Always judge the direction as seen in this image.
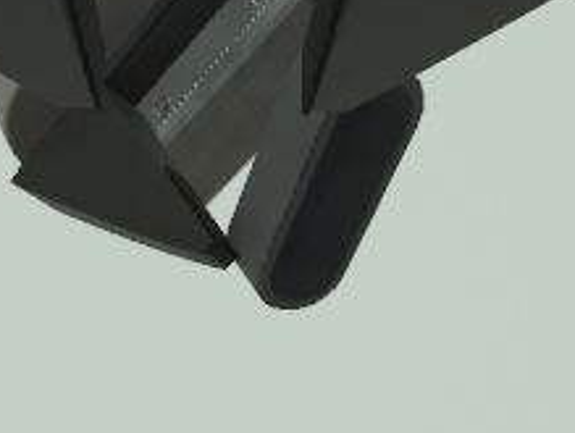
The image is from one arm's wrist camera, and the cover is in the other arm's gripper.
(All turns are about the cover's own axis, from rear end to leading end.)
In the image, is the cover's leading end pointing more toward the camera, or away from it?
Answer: toward
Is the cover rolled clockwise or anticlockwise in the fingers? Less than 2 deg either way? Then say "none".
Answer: anticlockwise
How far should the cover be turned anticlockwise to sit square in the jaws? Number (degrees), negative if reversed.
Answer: -27
